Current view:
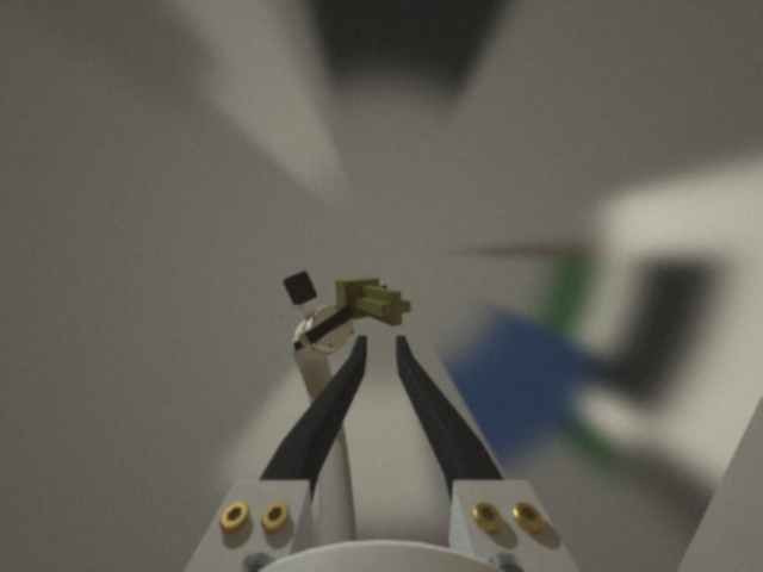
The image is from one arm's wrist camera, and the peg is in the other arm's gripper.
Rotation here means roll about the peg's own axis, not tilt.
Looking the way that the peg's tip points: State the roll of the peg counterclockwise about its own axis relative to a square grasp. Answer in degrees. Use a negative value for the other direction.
16
